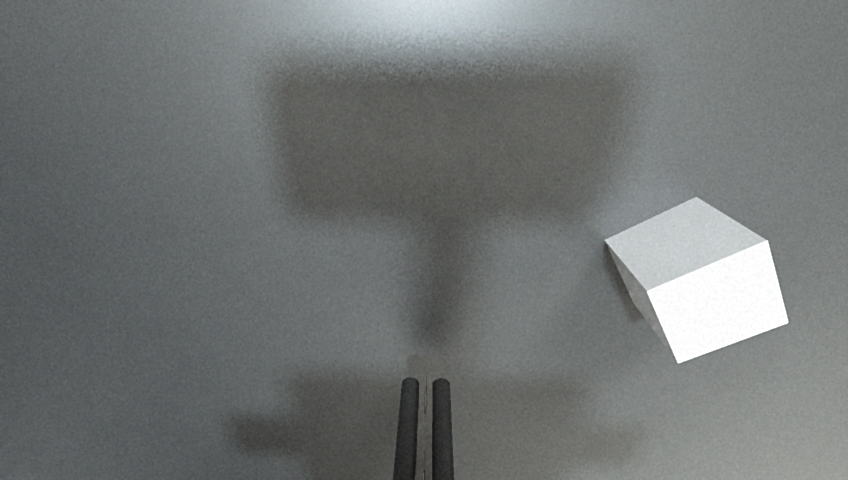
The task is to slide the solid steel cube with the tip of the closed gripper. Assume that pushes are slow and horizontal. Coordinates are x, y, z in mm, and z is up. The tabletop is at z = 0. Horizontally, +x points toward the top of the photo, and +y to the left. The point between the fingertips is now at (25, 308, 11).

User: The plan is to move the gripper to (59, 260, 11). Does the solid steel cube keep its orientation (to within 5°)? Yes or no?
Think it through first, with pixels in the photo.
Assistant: The push goes from (425, 389) to (664, 275).
In the photo, it goes mostly right.
The center of mass is at (687, 277).
The push's line passes above the center of mass.
Pushing right, above the center of mass, turns it clockwise.
Answer: No
